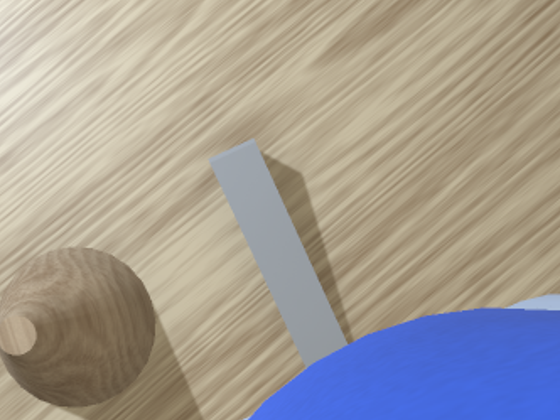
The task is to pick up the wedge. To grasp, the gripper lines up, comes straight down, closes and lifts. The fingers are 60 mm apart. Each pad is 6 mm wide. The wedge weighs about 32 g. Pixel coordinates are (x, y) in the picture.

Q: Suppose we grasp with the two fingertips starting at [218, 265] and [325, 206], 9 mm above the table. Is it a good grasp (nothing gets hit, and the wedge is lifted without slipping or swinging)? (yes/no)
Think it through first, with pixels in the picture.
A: Way in: clear.
The fingers overlap it by 7 mm from their tips.
Width at the pads: 23 mm
Once gripped, the pads press on it head-on.
Weight: about 32 g
Center of mass: [270, 235], 1 mm horizontally from the middle of where it's gripped
The pads can hold that.
Answer: yes
